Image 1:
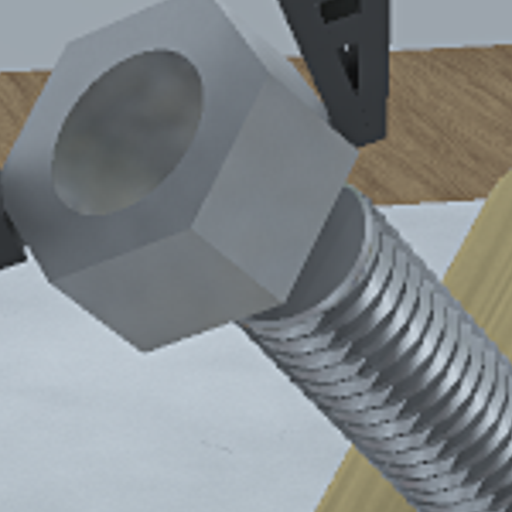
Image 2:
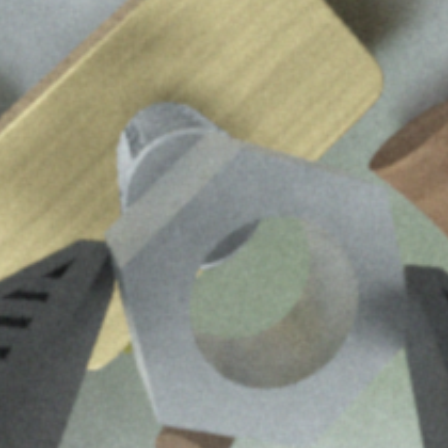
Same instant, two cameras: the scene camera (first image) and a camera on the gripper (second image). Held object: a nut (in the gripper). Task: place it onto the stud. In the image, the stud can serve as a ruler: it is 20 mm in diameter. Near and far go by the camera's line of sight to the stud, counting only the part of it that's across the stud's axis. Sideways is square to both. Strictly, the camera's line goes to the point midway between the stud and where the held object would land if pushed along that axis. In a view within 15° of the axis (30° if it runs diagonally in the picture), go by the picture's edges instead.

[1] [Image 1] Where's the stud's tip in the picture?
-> (290, 248)

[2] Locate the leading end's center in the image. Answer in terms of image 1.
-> (219, 208)

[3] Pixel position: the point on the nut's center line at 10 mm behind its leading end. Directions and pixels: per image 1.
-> (165, 163)

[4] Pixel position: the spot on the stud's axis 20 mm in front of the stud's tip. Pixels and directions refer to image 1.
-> (199, 149)

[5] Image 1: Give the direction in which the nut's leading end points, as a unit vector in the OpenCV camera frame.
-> [0.65, 0.45, 0.61]

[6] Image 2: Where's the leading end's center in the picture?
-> (238, 264)

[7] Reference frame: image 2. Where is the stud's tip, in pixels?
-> (194, 200)

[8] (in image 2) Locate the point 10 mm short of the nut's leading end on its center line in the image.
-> (259, 285)

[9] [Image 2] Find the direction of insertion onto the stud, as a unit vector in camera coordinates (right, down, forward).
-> [-0.18, -0.08, 0.98]

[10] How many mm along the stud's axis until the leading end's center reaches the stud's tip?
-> 2.2 mm

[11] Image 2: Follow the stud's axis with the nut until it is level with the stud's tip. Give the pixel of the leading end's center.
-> (236, 260)

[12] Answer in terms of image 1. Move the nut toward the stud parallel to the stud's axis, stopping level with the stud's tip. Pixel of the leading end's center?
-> (229, 218)

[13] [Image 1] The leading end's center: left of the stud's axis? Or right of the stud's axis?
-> left

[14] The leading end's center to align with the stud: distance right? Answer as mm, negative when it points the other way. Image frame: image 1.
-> 2.7

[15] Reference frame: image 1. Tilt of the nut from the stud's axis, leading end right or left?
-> right

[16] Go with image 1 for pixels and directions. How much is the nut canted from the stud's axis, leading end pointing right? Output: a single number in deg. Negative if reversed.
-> 6

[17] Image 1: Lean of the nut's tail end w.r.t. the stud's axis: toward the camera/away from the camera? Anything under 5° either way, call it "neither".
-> neither

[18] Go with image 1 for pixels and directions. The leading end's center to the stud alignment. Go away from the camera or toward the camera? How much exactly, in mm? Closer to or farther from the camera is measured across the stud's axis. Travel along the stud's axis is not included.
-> 9.8 mm toward
